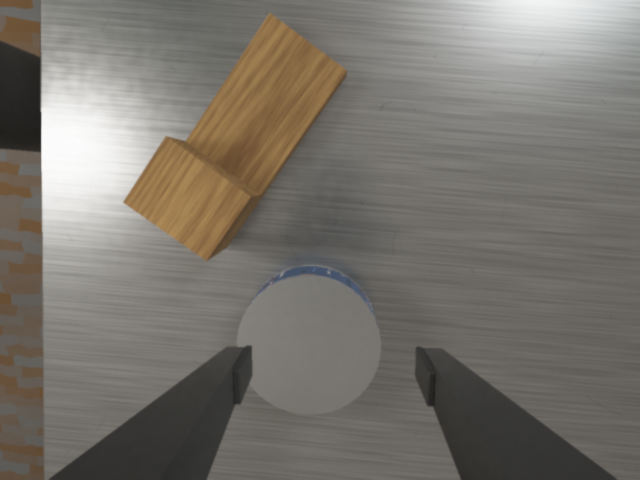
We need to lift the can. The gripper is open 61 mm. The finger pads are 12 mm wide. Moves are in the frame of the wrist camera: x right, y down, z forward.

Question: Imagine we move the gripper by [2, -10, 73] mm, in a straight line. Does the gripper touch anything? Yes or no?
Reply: No

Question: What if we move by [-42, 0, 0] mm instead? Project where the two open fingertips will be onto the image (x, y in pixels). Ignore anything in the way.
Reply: [141, 360] and [303, 361]

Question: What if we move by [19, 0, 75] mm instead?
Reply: [308, 322] and [421, 323]

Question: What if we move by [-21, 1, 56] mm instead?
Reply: [228, 332] and [349, 332]
